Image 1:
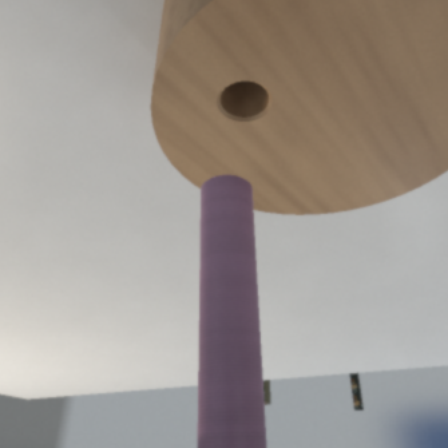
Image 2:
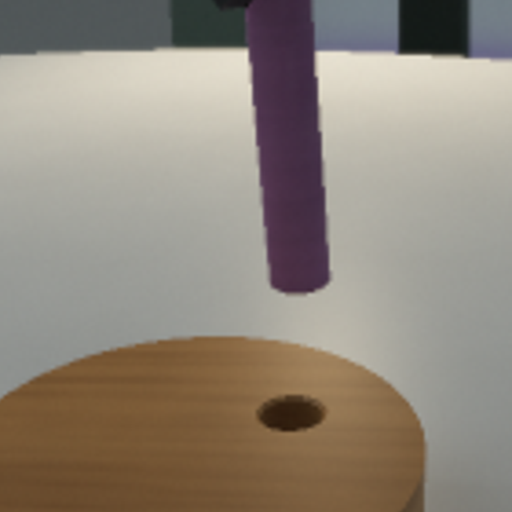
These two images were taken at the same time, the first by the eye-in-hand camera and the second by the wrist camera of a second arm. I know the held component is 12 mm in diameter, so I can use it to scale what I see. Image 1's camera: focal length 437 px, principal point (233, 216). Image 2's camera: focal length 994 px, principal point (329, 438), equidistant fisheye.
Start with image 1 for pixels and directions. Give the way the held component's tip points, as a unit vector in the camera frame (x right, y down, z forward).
[-0.03, -0.87, 0.49]
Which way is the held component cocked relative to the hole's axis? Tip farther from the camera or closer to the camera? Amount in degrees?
closer, 2°
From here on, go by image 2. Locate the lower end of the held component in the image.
(300, 283)
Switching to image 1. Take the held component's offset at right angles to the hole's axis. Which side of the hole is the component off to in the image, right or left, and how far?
Left, 5 mm
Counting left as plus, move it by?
-5 mm
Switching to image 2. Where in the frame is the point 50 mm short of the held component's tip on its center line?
(280, 30)
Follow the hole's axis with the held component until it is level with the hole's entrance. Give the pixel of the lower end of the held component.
(305, 403)
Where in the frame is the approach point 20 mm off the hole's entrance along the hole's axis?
(287, 324)
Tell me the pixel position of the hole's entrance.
(291, 412)
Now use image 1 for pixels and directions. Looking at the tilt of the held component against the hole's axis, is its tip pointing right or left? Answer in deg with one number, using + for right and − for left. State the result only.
-1
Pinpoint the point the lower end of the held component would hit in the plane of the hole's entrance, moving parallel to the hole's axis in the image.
(227, 103)
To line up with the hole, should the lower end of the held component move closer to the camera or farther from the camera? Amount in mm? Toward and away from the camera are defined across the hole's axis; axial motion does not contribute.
0 mm
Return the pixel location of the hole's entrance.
(244, 102)
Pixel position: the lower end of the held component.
(226, 187)
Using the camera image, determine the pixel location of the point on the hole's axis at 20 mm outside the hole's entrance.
(245, 162)
